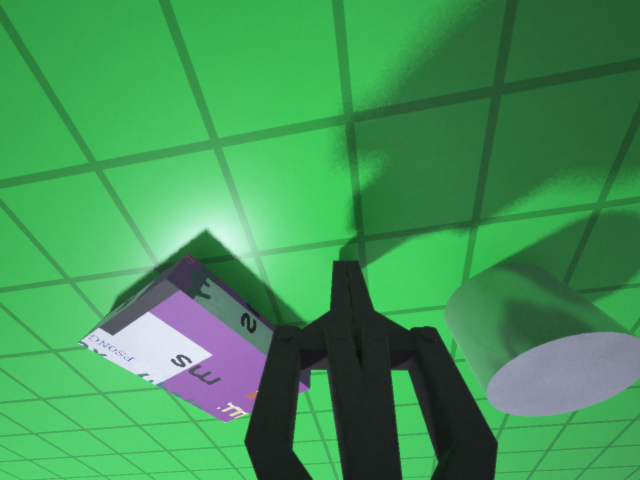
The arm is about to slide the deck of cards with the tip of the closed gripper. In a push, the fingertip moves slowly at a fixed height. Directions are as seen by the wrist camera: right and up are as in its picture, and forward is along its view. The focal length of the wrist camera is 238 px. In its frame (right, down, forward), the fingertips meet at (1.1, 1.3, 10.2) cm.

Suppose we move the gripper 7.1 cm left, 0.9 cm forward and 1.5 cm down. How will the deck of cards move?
It slides, and turns counterclockwise by about 25° (seen from above).

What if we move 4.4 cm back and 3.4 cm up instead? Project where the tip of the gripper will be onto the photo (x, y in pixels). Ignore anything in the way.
(363, 152)
